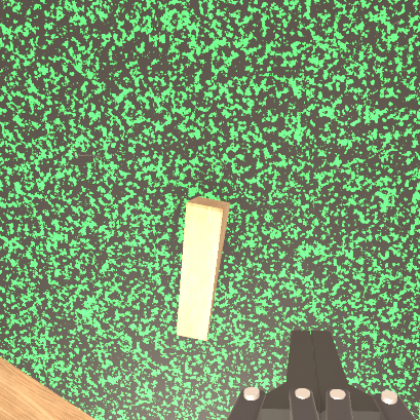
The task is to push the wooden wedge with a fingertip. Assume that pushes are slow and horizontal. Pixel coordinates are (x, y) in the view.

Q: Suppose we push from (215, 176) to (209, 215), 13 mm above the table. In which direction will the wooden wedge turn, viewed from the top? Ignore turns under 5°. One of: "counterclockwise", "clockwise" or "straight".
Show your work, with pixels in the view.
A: In the view, it goes mostly down.
The center of mass is at (202, 255).
The push's line passes through the center of mass.
Pushing down, through the center of mass, slides it with almost no turn.
Answer: straight
